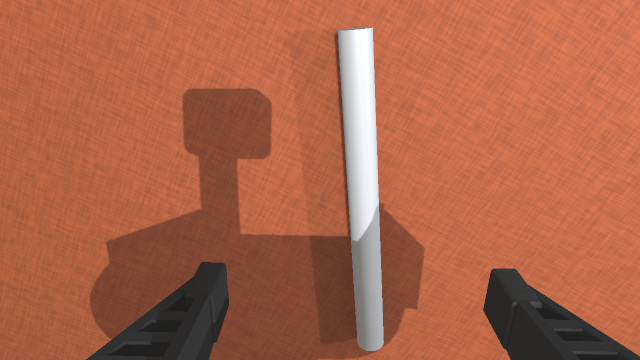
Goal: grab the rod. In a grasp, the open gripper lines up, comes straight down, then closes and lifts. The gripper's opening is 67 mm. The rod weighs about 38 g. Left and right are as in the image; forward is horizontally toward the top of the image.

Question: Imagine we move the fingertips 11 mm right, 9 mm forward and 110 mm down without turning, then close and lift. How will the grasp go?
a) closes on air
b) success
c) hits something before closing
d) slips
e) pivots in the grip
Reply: a

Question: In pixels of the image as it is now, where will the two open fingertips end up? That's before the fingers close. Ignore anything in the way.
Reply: (296, 135) and (432, 138)

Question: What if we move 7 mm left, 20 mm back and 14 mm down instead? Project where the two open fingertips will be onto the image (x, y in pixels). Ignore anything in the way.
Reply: (218, 310) and (436, 315)

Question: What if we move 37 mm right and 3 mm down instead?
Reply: (369, 279) and (623, 284)
